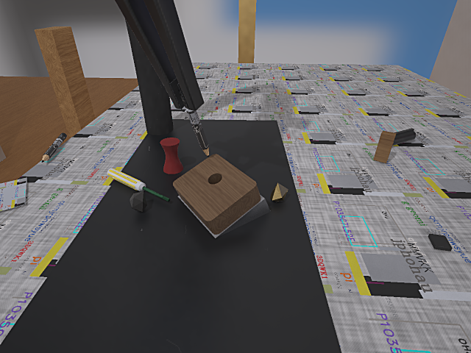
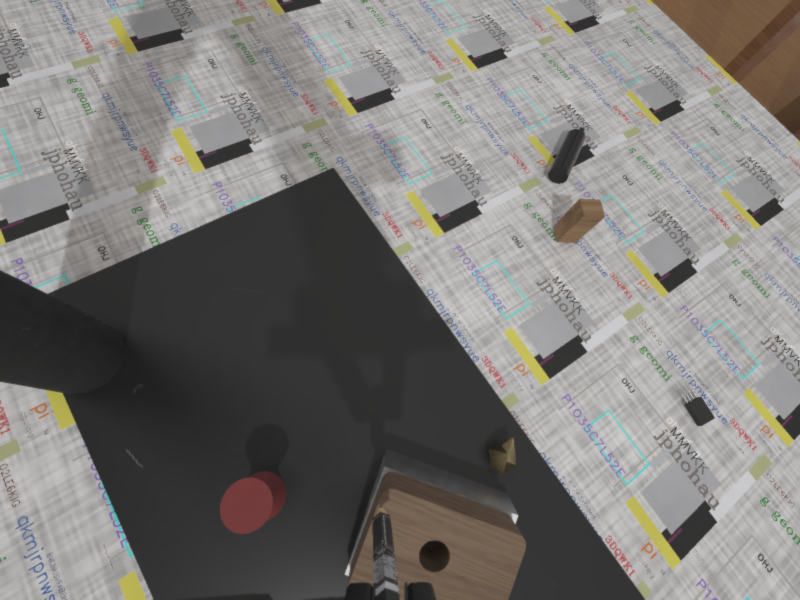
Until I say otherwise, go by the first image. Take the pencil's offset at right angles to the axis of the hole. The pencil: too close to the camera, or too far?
Too far
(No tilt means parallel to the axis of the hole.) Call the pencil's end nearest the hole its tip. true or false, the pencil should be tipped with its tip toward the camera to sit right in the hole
true
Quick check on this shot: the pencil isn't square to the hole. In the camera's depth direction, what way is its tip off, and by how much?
Away from the camera, 2°
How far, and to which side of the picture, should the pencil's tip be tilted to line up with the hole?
3° to the right
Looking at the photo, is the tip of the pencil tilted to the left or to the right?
To the left.
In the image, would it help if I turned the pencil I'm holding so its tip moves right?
Yes
